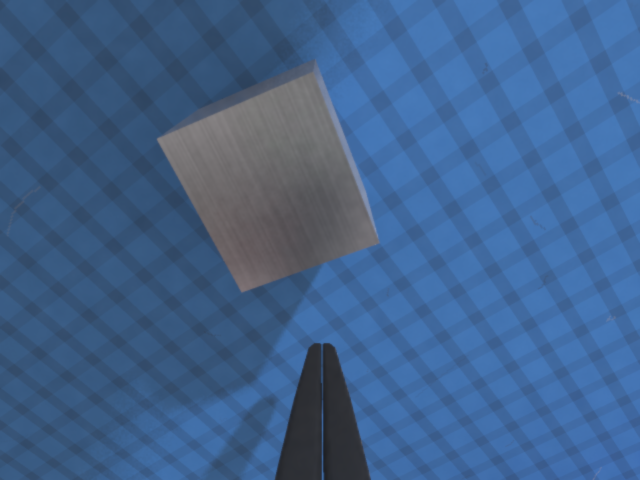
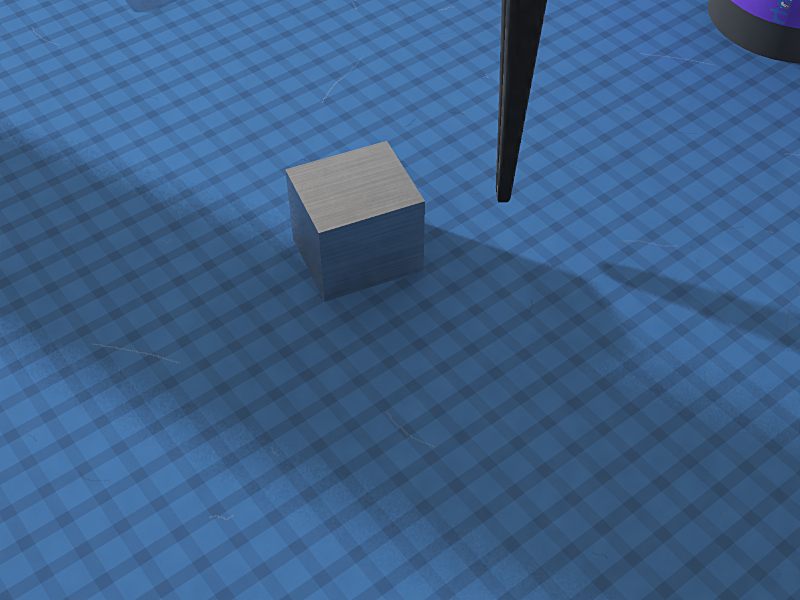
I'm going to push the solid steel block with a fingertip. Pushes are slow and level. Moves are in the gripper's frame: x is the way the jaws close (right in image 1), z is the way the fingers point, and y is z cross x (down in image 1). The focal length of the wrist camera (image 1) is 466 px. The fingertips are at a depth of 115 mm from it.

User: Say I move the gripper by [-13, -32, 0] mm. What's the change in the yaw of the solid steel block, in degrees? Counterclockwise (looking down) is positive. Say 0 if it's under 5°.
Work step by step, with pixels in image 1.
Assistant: The push goes from [321, 348] to [260, 228].
In image 1, it goes mostly up.
The center of mass is at [280, 169].
The push's line passes left of the center of mass.
Pushing up, left of the center of mass, turns it clockwise.
Answer: -16

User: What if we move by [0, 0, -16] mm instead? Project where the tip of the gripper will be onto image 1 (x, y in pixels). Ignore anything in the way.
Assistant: [322, 393]
